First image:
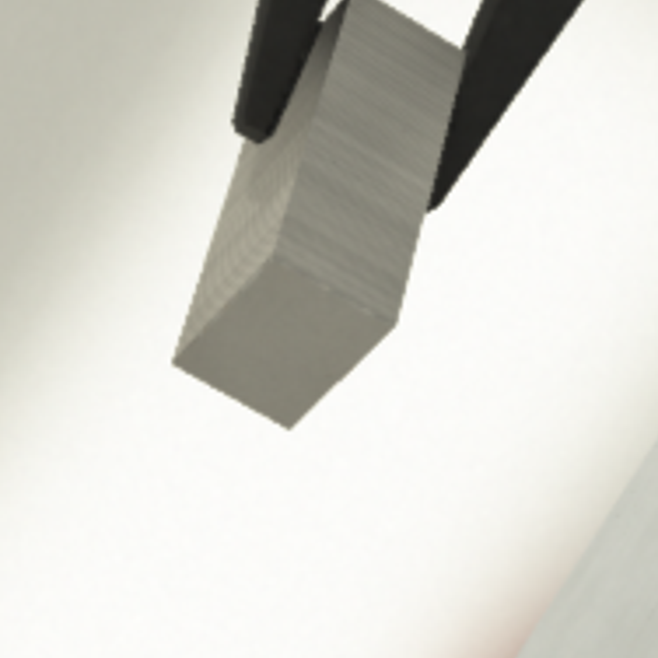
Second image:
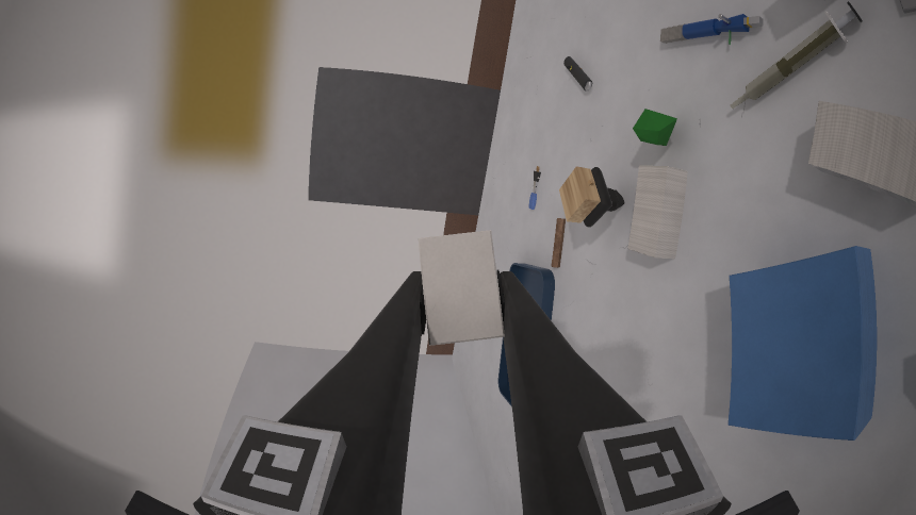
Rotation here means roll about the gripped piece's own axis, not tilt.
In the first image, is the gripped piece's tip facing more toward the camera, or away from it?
toward

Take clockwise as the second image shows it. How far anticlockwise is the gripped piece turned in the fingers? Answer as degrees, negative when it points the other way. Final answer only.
7
